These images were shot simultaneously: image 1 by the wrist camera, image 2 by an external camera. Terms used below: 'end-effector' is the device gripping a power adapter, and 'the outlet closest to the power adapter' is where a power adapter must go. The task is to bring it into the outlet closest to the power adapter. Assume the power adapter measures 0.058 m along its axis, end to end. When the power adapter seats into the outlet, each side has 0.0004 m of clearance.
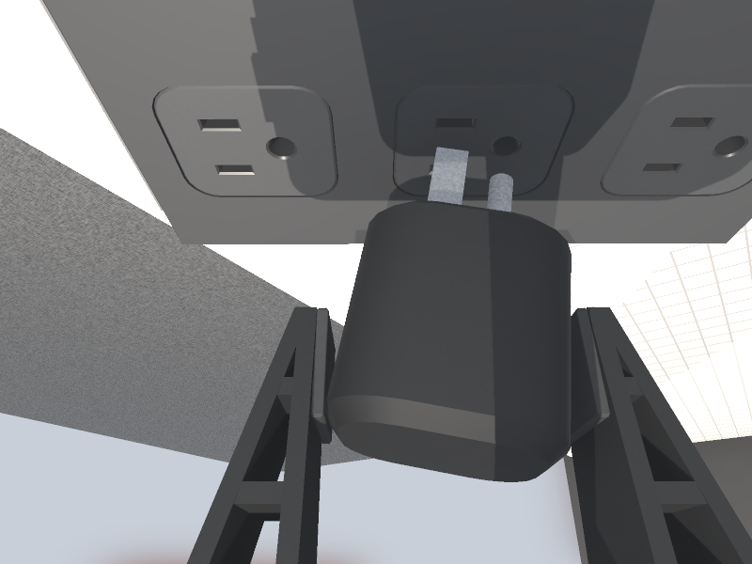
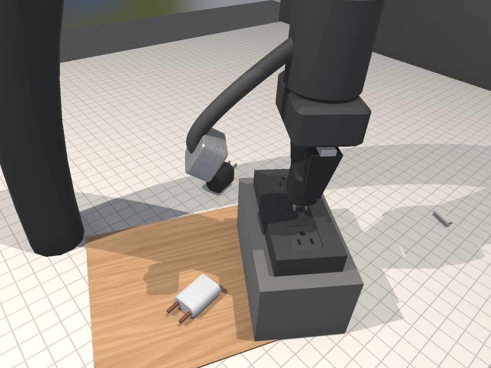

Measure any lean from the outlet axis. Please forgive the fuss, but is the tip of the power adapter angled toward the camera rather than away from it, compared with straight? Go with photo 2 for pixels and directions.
No

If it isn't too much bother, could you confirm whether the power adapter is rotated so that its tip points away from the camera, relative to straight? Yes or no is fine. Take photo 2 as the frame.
Yes

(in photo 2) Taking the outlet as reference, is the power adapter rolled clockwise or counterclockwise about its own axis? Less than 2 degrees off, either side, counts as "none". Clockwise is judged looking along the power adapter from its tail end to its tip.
none

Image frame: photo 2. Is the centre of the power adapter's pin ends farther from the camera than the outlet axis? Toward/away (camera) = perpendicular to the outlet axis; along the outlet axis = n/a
yes

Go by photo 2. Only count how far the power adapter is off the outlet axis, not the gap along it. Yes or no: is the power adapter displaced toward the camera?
No
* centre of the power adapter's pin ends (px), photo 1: (473, 175)
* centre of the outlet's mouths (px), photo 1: (476, 147)
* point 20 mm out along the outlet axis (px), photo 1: (486, 228)
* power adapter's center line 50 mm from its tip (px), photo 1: (444, 407)
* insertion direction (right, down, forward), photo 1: [0.00, -0.87, 0.50]
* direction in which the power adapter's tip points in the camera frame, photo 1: [0.18, -0.85, 0.49]
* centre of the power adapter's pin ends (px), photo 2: (298, 204)
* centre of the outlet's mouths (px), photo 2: (293, 207)
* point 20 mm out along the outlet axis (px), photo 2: (296, 192)
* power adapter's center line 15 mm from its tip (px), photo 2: (300, 195)
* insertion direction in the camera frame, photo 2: [-0.05, 0.79, 0.61]
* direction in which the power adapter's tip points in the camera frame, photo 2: [-0.07, 0.66, 0.75]
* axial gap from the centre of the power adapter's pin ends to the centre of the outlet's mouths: 3 mm
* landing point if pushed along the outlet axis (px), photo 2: (298, 206)
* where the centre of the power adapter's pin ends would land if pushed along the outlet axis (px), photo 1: (471, 164)

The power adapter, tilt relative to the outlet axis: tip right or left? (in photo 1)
right

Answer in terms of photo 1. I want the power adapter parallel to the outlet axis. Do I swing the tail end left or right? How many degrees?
right, 10 degrees
